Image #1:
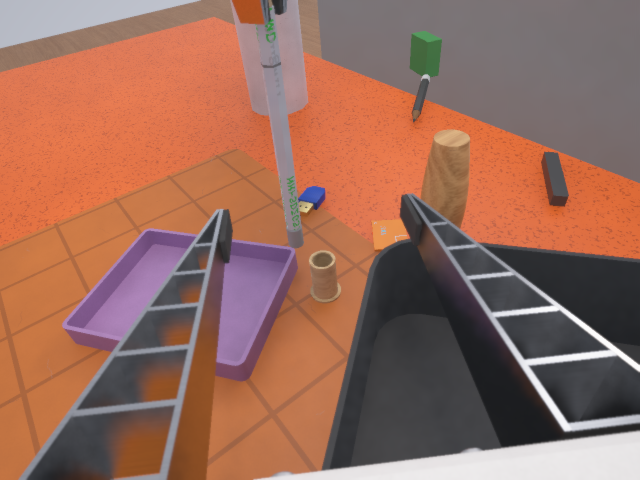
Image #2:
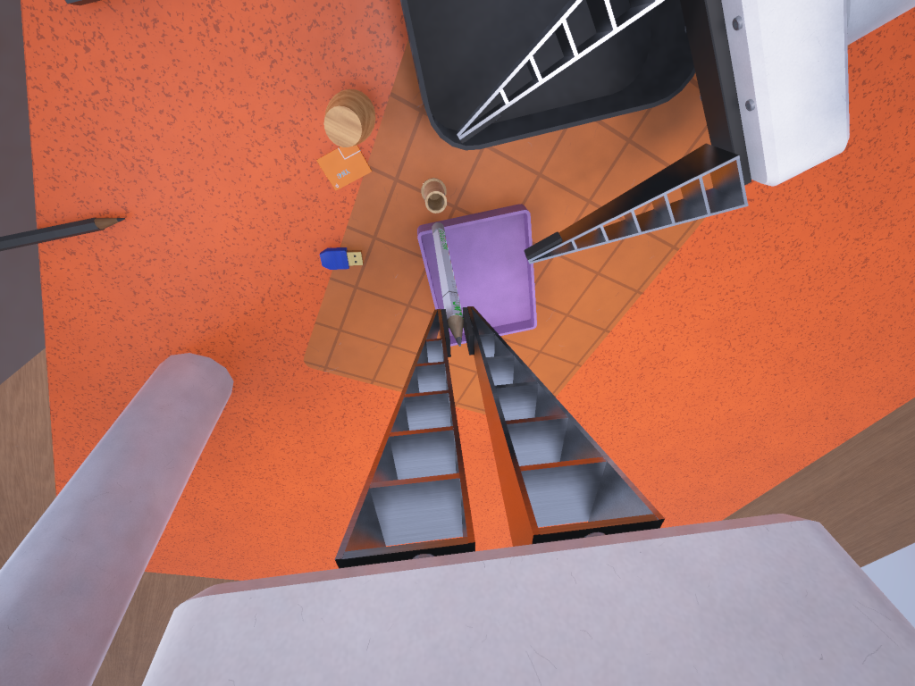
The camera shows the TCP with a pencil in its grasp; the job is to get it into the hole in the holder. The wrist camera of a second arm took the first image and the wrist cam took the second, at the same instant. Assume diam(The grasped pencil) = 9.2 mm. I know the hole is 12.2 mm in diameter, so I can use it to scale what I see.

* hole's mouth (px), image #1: [322, 259]
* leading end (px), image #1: [296, 244]
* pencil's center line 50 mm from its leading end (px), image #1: [286, 174]
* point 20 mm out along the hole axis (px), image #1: [319, 234]
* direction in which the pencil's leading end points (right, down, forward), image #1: [0.07, 0.74, 0.67]
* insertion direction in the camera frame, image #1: [0.08, 0.74, 0.66]
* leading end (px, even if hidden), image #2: [437, 228]
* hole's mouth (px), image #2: [436, 202]
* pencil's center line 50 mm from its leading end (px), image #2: [442, 254]
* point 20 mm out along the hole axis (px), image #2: [437, 211]
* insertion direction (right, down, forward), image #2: [-0.11, -0.60, 0.80]
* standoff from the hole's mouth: 7.3 mm
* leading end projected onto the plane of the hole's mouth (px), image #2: [437, 224]
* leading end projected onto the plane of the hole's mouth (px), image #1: [297, 253]
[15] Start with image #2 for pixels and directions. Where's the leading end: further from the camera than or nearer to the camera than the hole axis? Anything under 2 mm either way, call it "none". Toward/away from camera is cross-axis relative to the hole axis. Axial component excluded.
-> further
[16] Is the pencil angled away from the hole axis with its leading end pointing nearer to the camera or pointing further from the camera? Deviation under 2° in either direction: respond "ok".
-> ok
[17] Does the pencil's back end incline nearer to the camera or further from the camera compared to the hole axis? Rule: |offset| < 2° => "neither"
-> neither
